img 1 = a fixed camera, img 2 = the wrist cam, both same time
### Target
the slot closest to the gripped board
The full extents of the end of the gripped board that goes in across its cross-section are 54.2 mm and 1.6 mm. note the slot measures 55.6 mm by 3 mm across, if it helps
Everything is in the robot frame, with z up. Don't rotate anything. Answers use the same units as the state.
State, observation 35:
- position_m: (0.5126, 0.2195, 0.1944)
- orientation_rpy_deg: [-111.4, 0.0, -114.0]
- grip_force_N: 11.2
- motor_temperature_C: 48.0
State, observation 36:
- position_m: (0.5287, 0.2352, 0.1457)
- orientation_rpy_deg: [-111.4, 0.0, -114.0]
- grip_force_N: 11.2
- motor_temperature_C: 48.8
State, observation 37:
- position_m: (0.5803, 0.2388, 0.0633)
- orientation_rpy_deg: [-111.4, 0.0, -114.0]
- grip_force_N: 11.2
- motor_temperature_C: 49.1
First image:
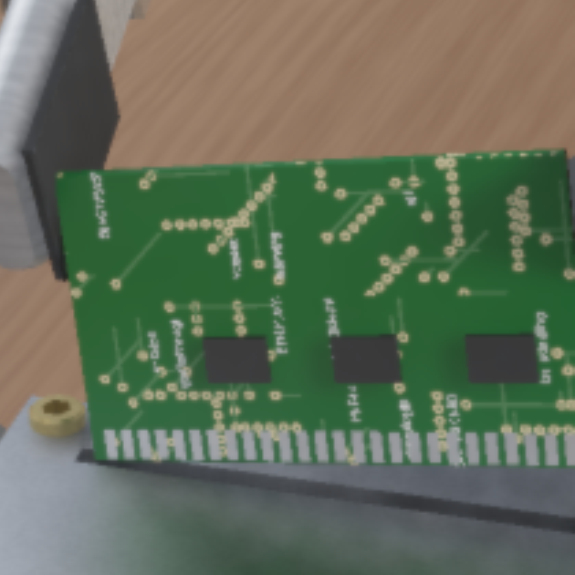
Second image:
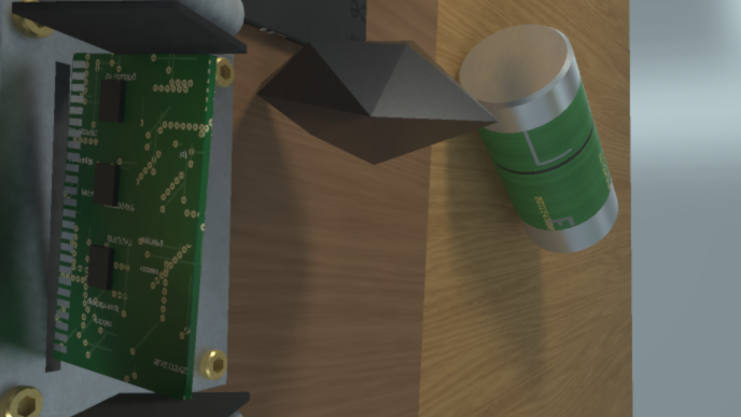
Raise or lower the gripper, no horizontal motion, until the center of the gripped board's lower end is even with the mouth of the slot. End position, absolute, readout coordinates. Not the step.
(0.5803, 0.2388, 0.0601)
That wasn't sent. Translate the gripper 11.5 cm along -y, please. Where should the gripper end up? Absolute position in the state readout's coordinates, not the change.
(0.5803, 0.1238, 0.0633)
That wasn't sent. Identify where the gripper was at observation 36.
(0.5287, 0.2352, 0.1457)
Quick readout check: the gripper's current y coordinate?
0.2388 m
